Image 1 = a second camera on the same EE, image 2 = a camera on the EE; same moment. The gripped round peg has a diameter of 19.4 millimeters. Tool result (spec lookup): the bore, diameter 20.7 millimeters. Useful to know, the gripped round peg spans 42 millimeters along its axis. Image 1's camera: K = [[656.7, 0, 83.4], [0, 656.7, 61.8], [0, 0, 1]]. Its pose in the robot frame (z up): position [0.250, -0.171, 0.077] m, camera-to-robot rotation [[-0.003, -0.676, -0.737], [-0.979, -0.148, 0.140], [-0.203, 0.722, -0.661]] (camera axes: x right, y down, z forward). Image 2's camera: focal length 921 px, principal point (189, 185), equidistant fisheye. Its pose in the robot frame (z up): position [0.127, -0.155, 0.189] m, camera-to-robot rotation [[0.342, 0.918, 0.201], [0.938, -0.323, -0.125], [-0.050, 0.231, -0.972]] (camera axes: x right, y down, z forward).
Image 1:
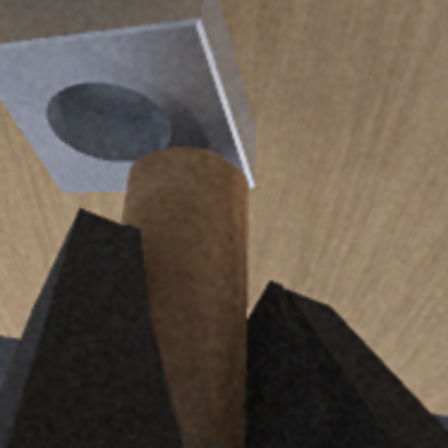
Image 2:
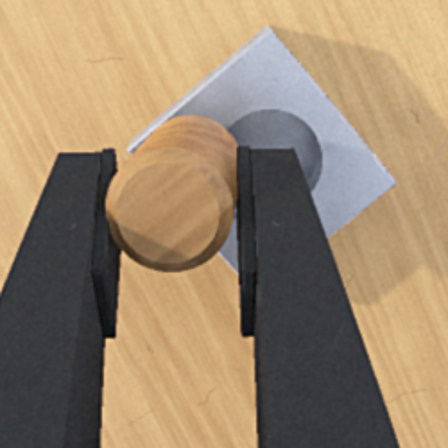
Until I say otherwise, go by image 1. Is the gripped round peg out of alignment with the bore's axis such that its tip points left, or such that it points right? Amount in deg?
left, 2°
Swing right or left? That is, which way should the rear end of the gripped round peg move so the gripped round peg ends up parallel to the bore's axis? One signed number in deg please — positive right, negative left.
-2
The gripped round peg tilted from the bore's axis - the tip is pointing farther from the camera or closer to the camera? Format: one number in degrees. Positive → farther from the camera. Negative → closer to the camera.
-2
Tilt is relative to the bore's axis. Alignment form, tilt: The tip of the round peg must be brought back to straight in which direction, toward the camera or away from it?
The tip must be brought back 2° away from the camera.
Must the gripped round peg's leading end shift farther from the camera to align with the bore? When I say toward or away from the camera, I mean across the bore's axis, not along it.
no
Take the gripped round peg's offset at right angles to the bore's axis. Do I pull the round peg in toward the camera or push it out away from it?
Pull it in toward the camera, 4.7 mm.
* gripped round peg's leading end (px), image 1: (188, 172)
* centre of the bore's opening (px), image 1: (107, 124)
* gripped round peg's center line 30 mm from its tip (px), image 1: (171, 365)
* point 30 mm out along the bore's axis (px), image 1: (67, 301)
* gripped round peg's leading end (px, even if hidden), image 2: (192, 164)
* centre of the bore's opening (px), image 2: (269, 161)
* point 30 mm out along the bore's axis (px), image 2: (276, 199)
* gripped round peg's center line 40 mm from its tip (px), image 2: (168, 211)
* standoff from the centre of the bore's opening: 3.1 mm
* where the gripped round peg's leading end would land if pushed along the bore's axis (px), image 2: (192, 160)
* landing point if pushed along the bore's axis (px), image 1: (190, 157)
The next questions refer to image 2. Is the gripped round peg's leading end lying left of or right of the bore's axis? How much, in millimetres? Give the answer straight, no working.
left, 15.0 mm
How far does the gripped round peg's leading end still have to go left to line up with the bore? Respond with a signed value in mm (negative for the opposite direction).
-15.0
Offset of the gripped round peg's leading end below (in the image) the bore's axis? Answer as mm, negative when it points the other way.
0.0
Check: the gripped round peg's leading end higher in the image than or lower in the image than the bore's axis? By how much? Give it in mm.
0.0 mm
